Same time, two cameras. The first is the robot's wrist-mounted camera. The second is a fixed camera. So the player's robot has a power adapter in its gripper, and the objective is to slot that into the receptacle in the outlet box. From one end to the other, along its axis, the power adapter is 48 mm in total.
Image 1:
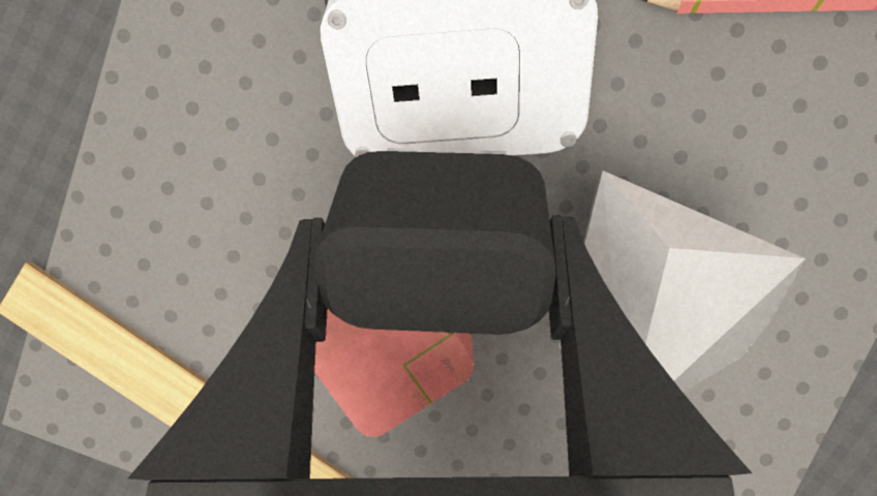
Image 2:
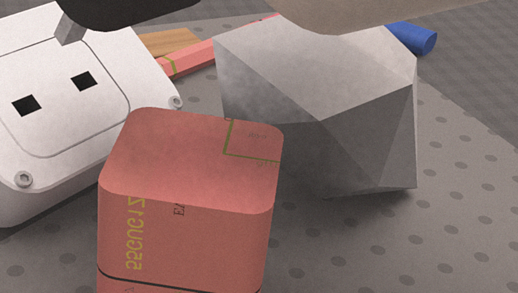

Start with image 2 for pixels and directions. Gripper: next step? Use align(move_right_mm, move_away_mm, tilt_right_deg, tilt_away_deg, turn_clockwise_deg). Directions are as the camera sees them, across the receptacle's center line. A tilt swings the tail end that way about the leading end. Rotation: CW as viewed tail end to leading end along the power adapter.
align(0.5, -0.1, 5, 2, -4)
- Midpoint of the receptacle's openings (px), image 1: x=444, y=90
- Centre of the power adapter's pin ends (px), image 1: x=446, y=155
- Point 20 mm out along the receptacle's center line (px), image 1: x=446, y=128
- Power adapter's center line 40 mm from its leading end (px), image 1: x=435, y=263
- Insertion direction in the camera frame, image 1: [-0.01, -0.68, 0.73]
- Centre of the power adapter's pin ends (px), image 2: x=101, y=27
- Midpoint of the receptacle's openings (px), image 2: x=56, y=92
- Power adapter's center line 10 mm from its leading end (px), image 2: x=113, y=3
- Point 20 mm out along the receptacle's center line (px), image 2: x=83, y=55
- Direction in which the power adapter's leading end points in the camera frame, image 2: [-0.46, 0.50, 0.73]
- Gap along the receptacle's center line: 32.7 mm
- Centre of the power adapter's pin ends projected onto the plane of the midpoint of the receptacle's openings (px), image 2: x=54, y=91
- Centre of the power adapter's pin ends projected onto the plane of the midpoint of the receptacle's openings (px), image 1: x=444, y=88
